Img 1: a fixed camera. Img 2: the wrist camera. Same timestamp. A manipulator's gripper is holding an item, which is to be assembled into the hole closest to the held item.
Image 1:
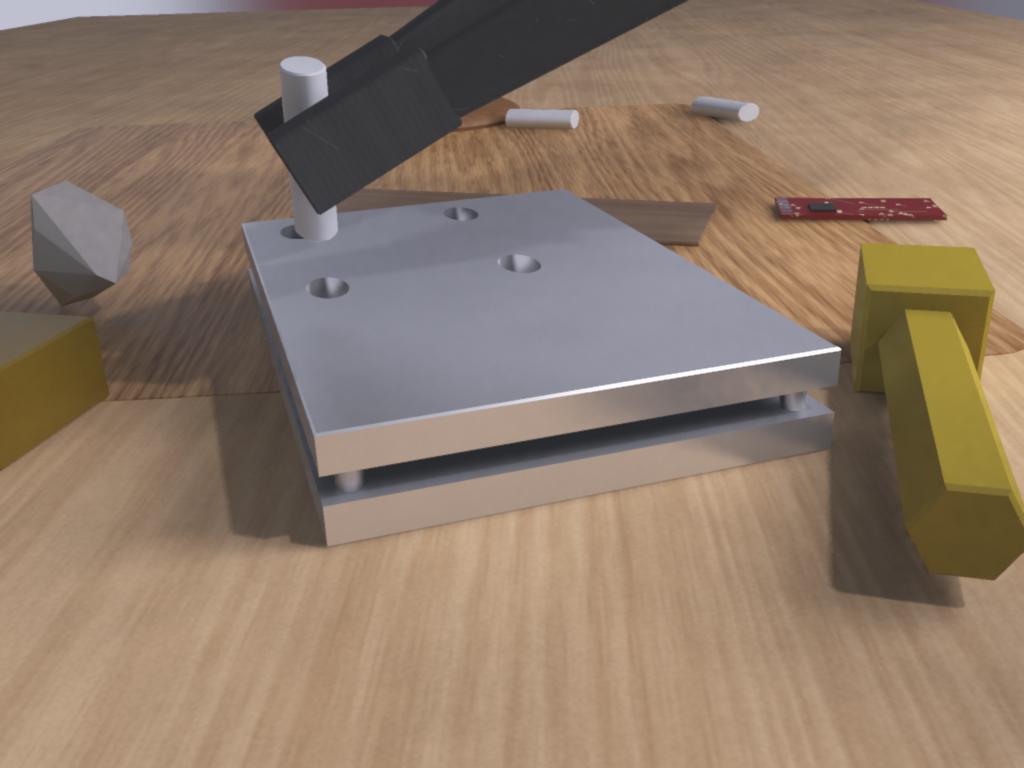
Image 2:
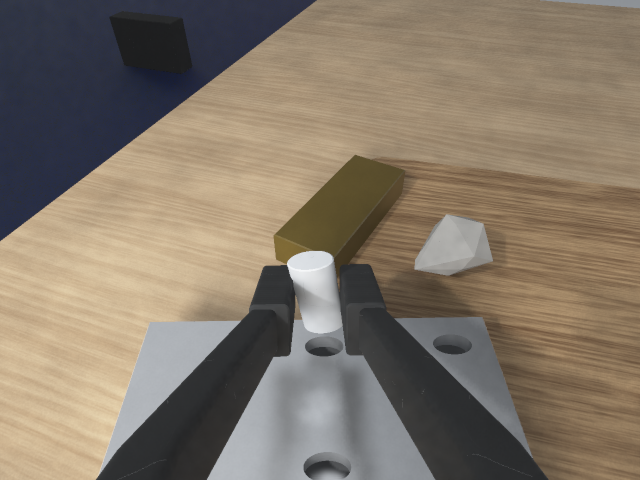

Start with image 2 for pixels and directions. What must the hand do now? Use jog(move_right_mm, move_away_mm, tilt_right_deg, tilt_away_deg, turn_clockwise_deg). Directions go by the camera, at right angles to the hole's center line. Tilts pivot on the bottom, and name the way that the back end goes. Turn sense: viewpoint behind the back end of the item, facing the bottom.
jog(0.0, -1.1, 8, 1, 0)
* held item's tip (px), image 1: [316, 228]
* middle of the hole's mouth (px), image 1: [327, 287]
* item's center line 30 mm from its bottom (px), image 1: [304, 87]
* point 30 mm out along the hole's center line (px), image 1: [312, 150]
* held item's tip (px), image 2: [324, 323]
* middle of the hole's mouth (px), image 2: [324, 346]
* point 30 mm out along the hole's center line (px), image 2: [324, 297]
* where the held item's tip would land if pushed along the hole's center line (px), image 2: [324, 343]
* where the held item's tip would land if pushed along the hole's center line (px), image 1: [322, 288]

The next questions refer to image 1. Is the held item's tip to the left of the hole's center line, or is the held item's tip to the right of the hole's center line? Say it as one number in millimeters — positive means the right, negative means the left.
-1.1

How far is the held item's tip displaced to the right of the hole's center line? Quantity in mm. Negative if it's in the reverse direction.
-1.1
